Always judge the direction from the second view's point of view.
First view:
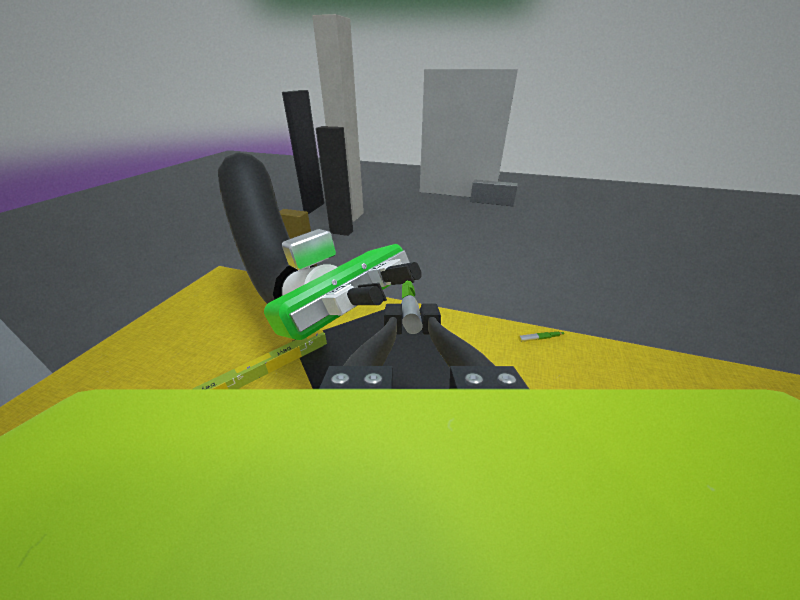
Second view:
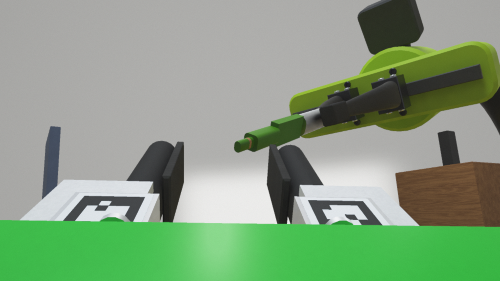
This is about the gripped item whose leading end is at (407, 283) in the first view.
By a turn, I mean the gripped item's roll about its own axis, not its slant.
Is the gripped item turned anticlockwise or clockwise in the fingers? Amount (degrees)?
clockwise, 29°

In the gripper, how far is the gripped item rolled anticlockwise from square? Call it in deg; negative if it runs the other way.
-29
